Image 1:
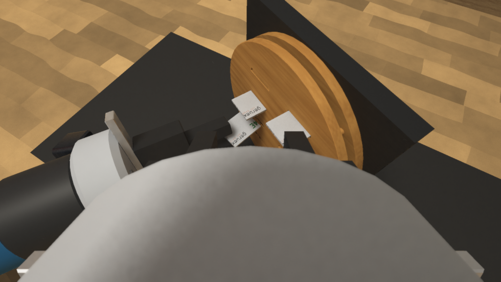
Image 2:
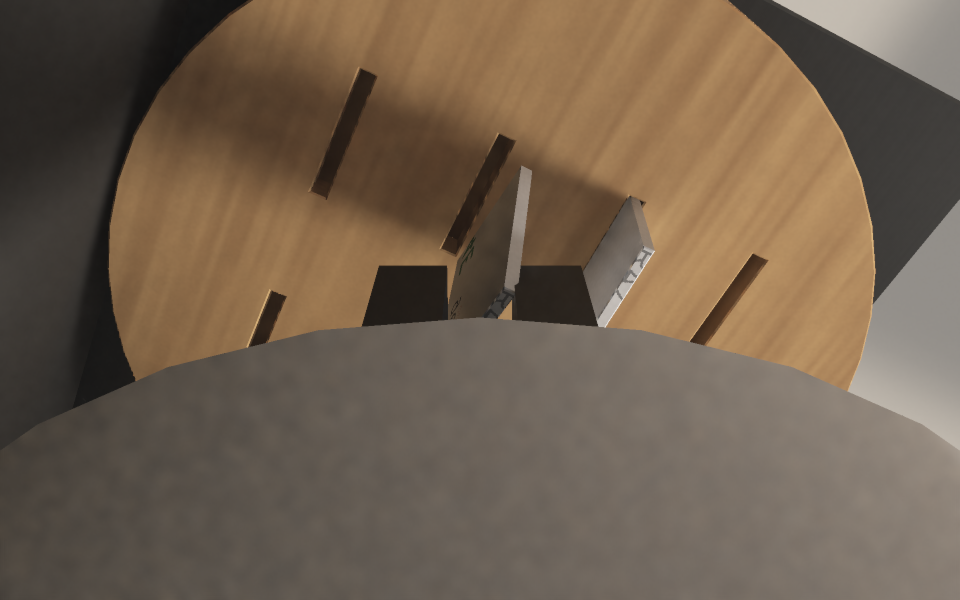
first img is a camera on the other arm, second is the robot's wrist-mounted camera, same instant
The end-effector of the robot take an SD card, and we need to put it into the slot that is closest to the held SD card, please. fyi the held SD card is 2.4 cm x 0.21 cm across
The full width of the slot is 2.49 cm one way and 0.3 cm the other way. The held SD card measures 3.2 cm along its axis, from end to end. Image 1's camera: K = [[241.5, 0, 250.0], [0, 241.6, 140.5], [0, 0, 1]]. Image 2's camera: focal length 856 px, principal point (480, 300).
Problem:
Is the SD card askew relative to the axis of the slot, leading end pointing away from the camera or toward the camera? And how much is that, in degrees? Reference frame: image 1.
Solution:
Away, 7°

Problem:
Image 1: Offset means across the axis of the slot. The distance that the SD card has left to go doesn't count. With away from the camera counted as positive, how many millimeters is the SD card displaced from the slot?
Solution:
-3.0 mm

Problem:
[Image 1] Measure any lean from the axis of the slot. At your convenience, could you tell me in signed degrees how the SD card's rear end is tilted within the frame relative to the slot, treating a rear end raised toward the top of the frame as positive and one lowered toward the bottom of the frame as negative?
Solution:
-10°

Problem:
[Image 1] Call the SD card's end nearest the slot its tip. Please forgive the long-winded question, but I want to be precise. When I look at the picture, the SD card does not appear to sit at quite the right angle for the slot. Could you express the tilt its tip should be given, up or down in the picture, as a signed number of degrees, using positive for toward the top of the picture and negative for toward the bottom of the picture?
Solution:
-10°

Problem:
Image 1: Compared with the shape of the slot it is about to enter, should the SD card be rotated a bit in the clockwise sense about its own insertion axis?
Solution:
No

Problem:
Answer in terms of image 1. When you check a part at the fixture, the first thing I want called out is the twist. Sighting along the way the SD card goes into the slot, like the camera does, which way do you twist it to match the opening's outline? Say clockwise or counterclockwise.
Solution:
counterclockwise

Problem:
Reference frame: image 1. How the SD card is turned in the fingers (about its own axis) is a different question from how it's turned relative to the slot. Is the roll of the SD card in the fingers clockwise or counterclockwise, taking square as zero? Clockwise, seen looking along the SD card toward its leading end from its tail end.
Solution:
Clockwise

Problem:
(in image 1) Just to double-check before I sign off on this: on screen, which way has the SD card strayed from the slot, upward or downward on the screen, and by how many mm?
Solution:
Upward, 1.8 mm

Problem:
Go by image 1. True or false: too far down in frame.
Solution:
False
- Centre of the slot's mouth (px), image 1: (256, 117)
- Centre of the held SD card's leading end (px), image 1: (251, 118)
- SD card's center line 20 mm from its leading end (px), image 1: (236, 130)
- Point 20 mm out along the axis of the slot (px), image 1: (238, 127)
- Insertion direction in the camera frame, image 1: [0.84, -0.46, 0.28]
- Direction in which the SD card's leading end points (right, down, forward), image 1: [0.71, -0.60, 0.37]
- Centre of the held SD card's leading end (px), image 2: (493, 217)
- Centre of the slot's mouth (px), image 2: (476, 197)
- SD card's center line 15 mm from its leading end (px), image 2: (483, 270)
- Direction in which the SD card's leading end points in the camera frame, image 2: [0.11, -0.65, 0.75]
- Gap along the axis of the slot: 5.6 mm
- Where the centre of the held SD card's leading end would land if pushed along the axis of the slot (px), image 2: (494, 204)
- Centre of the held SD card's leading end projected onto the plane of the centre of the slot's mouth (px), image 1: (256, 115)

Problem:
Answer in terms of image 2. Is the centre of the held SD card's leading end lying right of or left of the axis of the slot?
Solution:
Right

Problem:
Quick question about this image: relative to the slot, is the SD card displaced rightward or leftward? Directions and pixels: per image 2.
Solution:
It's displaced rightward.
